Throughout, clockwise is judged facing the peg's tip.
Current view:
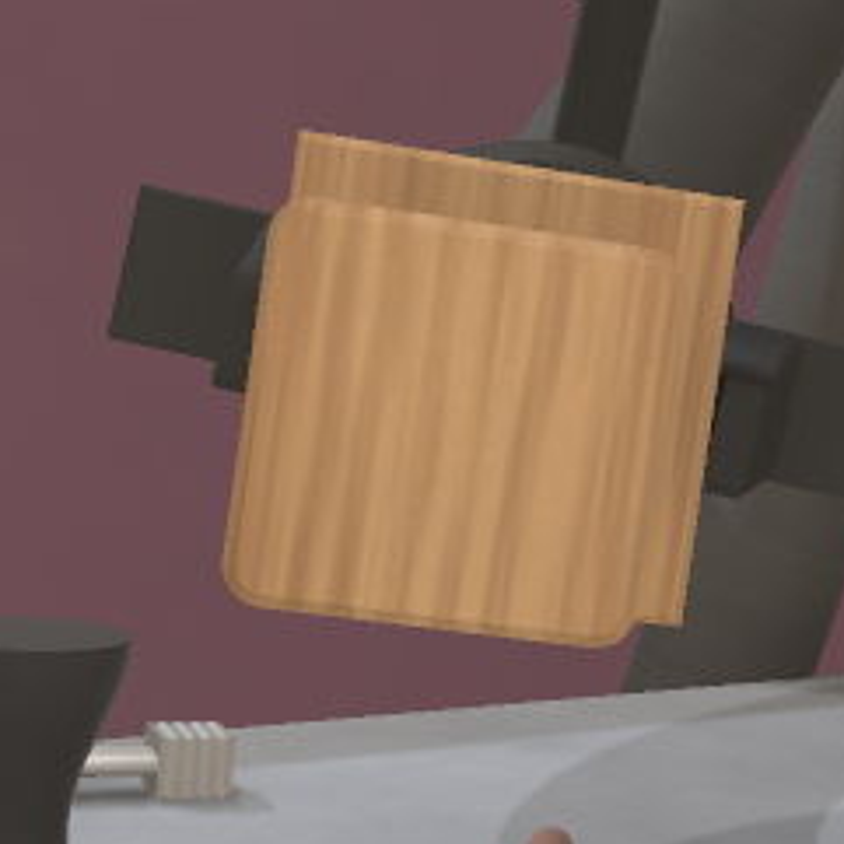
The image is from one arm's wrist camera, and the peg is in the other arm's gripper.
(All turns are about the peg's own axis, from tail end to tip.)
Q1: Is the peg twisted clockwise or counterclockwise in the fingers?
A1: counterclockwise
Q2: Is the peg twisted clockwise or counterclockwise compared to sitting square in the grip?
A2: counterclockwise
